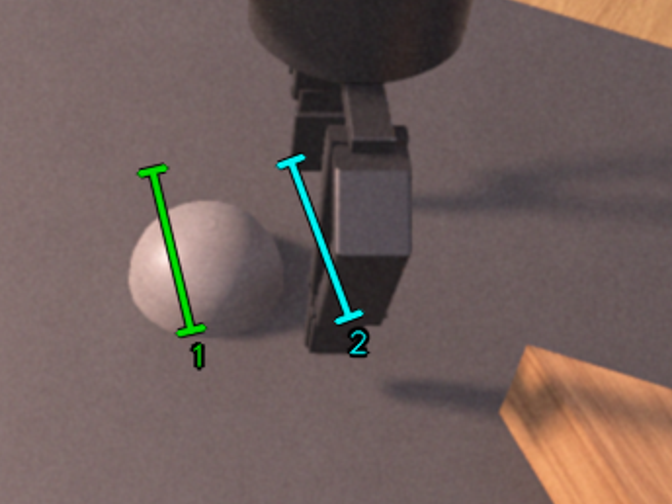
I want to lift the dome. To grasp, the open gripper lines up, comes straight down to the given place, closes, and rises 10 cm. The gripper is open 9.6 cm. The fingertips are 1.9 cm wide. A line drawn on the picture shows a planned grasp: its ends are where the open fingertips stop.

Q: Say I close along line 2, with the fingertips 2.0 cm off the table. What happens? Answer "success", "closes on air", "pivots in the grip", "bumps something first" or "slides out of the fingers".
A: closes on air
